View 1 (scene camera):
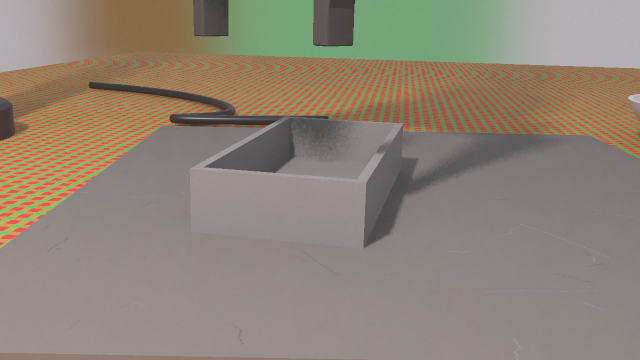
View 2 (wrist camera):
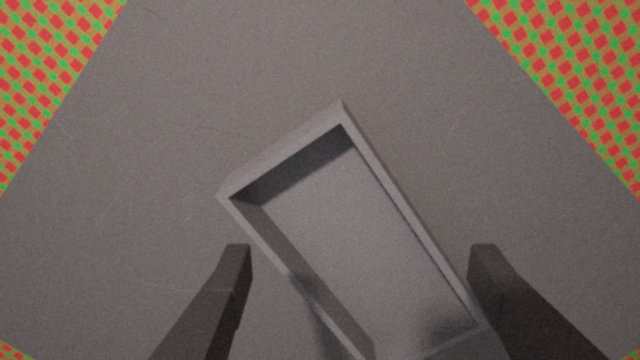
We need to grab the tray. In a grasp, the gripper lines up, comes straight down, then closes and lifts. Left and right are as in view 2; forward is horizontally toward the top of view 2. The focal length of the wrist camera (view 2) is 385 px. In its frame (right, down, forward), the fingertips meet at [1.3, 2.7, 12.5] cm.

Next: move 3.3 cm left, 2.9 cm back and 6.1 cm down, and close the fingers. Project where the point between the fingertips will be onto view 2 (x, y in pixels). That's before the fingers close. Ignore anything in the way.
[282, 239]

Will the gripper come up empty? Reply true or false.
false
